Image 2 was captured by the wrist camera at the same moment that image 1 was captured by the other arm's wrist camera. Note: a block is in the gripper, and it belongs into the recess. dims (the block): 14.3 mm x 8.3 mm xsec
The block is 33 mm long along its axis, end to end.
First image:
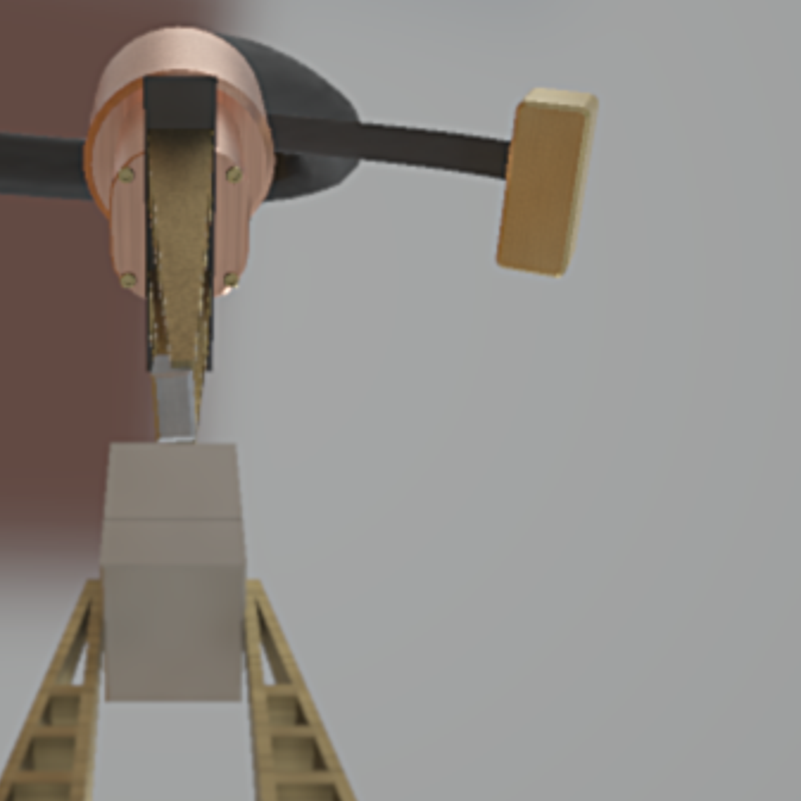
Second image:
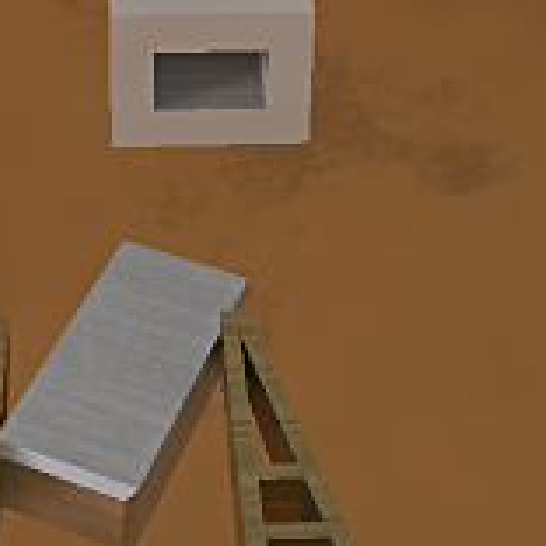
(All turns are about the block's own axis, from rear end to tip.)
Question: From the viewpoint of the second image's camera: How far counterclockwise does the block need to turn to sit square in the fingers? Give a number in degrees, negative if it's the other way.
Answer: 4
